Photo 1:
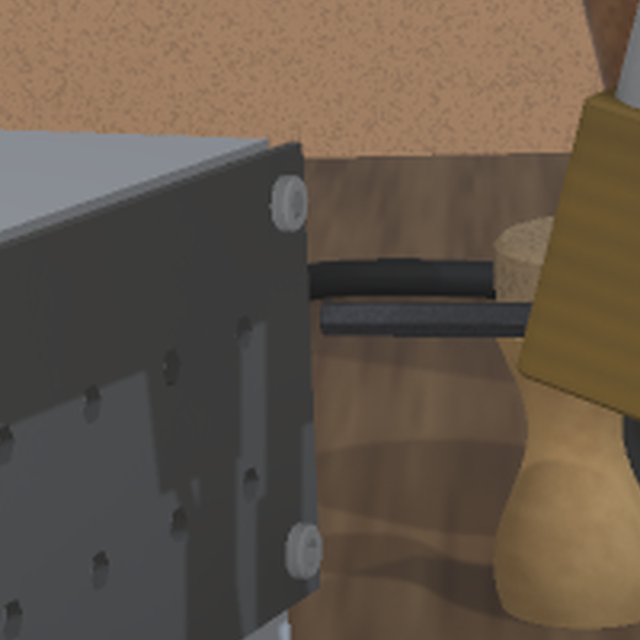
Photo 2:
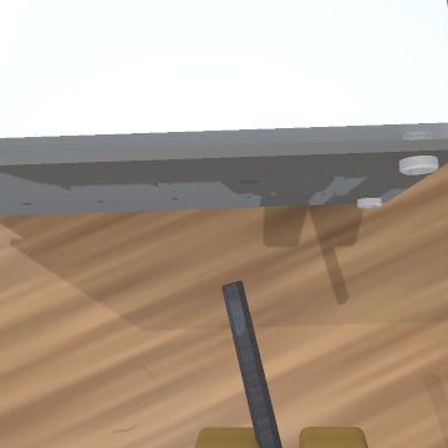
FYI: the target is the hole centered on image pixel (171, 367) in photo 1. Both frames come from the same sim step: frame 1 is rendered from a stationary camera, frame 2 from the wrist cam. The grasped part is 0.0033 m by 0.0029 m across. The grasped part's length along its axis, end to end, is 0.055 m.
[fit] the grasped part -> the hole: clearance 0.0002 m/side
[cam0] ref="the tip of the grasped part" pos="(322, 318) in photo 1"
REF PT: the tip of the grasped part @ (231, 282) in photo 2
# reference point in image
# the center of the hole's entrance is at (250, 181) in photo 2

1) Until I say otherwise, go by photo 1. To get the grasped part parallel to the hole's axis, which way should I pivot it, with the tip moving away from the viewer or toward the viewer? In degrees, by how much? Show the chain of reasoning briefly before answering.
If it were straight, the grasped part would be seen about 66° from end-on
It's seen about 79° from end-on
Its back end leans 79 - 66 = 13° away from the viewer, so its tip points toward the viewer
Answer: 13° away

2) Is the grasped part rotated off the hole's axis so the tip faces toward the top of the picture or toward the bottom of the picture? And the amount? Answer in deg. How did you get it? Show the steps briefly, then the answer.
Tip at (322, 318)
10 mm back along its center line: (432, 319)
If it were straight, that would be at (425, 325)
The difference has a component of 7.1 px toward the top of the picture
At about 11.09 px/mm, that's 7.1 / 11.09 = 0.6 mm
Its back end leans asin(0.6 / 10) = 3° that way, so its tip points toward the bottom of the picture
Answer: 3° down

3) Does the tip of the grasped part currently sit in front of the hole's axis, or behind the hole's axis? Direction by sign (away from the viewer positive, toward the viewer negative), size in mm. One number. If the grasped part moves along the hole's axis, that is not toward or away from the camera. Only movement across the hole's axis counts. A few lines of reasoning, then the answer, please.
Photo 1: tip at (322, 318), hole at (171, 367)
Photo 2: tip at (231, 282), hole at (250, 181)
Let g be the gap along the axis, d the offset away from photo 1's camera, and s the offset downward in photo 1
s ≈ -5.6 mm
In photo 1 it looks 13.4 mm out along the axis: 0.89 g + 0.45 d = 13.4
In photo 2 it looks -3.1 mm across the axis (right is positive): 0.98 d - 0.17 s = -3.1
Solving: g = 17.1 mm, d = -4.1 mm
Answer: -4.1

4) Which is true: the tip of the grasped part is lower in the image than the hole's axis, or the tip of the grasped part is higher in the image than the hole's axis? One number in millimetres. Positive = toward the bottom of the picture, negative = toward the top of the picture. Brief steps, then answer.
Tip at (322, 318), hole at (171, 367)
Gap along the axis ≈ 17.1 mm
Pushed straight in, it lands at (155, 307)
Its miss has a component of 58.6 px toward the top of the picture
Scale that way ≈ 10.52 px/mm
Offset = 58.6 / 10.52 = 5.6 mm
Answer: -5.6
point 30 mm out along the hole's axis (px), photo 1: (469, 391)
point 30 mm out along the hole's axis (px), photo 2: (253, 365)
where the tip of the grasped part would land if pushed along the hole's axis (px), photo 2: (231, 174)

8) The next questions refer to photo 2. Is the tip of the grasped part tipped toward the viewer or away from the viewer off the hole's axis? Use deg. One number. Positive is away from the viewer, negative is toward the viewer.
2
